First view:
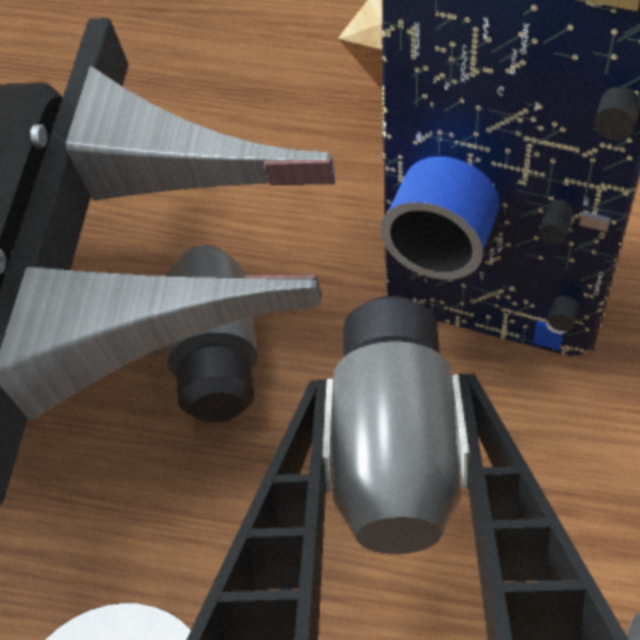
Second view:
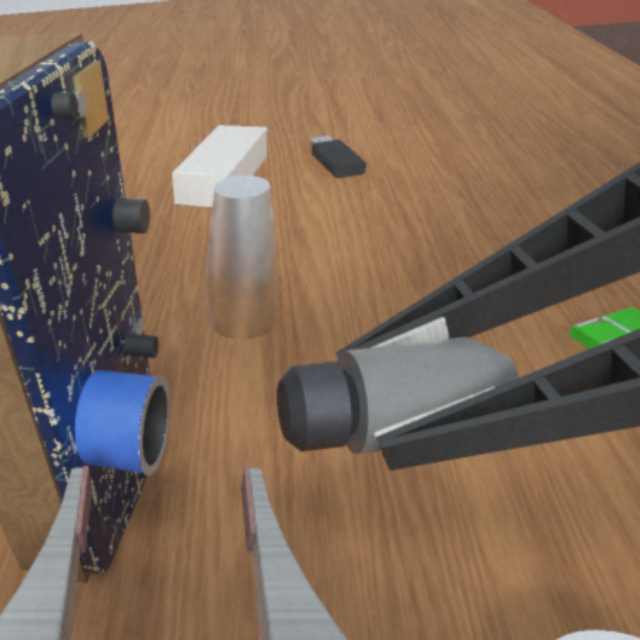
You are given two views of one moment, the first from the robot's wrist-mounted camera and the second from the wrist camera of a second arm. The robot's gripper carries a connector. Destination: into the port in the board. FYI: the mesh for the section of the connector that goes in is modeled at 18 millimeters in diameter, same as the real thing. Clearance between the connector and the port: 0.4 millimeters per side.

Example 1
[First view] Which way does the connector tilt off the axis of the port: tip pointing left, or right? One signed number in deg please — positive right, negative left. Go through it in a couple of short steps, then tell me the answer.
Tip at (390, 316)
30 mm back along its center line: (395, 452)
If it were straight, that would be at (333, 443)
The difference has a component of 60.1 px right
At about 5.72 px/mm, that's 60.1 / 5.72 = 10.5 mm
Its rear end leans asin(10.5 / 30) = 20° that way, so its tip points left
Answer: -20
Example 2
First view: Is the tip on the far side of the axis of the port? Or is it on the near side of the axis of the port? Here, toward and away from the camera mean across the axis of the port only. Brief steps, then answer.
The first view: tip at (390, 316), port at (430, 241)
The second view: tip at (283, 410), port at (155, 425)
Let g be the gap along the axis, d the offset away from the first view's camera, and s the offset to the right in the first view
s ≈ -1.5 mm
In the first view it looks 16.2 mm out along the axis: 0.76 g + 0.65 d = 16.2
In the second view it looks -6.7 mm across the axis (down is positive): 0.86 d - 0.51 s = -6.7
Solving: g = 28.7 mm, d = -8.7 mm
Answer: Near side
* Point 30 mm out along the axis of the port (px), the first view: (384, 347)
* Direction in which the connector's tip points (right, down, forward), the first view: [-0.02, -0.79, 0.61]
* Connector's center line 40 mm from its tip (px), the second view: (472, 388)
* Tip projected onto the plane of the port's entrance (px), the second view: (152, 394)
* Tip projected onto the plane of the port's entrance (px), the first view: (435, 214)
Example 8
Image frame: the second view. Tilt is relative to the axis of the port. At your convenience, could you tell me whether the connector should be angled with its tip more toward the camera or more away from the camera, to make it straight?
Away
